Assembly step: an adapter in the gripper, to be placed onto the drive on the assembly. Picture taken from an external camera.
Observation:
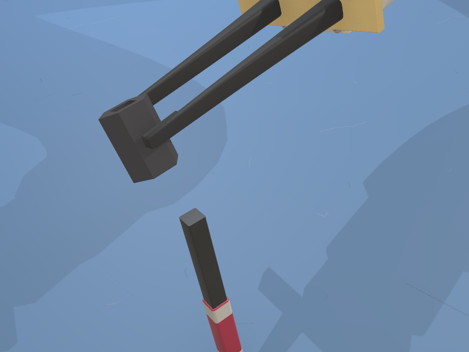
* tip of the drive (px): [192, 216]
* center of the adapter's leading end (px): [156, 169]
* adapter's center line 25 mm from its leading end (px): [128, 116]
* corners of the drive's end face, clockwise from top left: [178, 217], [195, 207], [205, 216], [188, 226]
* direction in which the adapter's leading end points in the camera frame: [0.40, 0.85, 0.34]
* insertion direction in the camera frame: [0.17, 0.80, 0.57]
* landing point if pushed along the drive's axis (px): [174, 226]
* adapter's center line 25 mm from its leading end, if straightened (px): [140, 118]

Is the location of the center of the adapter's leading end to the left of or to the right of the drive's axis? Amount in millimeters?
left, 9 mm

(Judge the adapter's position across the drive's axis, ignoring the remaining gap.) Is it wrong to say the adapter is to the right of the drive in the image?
Yes

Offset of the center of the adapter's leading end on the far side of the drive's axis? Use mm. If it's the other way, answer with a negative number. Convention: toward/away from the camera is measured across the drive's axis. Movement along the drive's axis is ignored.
-3

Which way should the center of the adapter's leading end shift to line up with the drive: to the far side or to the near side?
far side

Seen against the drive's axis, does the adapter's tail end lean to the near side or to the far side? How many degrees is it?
far side, 16 degrees

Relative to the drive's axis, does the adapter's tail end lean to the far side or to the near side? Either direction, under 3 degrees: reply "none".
far side

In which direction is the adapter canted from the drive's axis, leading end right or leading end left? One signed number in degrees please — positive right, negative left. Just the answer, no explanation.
+11
